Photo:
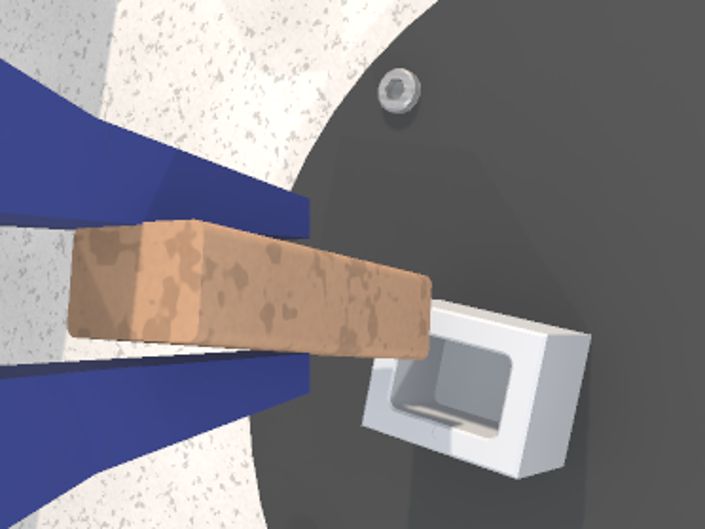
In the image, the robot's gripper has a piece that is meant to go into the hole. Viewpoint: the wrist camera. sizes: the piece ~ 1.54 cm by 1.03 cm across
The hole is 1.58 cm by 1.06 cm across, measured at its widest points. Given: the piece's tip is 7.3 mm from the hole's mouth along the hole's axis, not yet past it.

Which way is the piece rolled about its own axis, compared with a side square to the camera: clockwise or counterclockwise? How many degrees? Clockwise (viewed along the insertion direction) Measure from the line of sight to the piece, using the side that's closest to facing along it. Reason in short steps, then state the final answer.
Across its tip, its midline runs from [371, 357] to [375, 275]
Square to the camera, that would run from [368, 357] to [379, 275]
So it's rolled about 6° counterclockwise
Final answer: 6° counterclockwise
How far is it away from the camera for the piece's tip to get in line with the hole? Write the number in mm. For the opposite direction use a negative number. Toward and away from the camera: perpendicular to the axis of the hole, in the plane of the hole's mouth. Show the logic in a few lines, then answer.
Tip at [373, 316], hole at [447, 382]
Gap along the axis ≈ 7.3 mm
Pushed straight in, it lands at [404, 317]
Its miss has a component of 41.3 px farther from the camera
Scale that way ≈ 6.81 px/mm
Offset = 41.3 / 6.81 = 6.1 mm
Final answer: -6.1
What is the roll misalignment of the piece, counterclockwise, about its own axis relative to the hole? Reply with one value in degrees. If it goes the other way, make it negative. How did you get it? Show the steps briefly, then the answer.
Across its tip, its midline runs from [371, 357] to [375, 275]
Matched to the hole, that would run from [364, 356] to [383, 276]
So it's rolled about 11° counterclockwise
Final answer: 11
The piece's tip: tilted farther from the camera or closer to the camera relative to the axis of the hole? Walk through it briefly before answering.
If it were straight, the piece would be seen about 33° from end-on
It's seen about 29° from end-on
Its back end leans 33 - 29 = 4° closer to the camera, so its tip points farther from the camera
Final answer: farther
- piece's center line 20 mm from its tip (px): [282, 303]
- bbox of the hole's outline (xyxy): [387, 328, 512, 441]
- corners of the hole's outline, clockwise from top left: [402, 328], [512, 357], [494, 441], [387, 406]
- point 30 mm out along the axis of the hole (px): [304, 393]
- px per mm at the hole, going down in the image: 7.9
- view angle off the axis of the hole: 29°
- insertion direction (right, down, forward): [0.61, 0.04, 0.79]
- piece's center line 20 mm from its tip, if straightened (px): [273, 312]
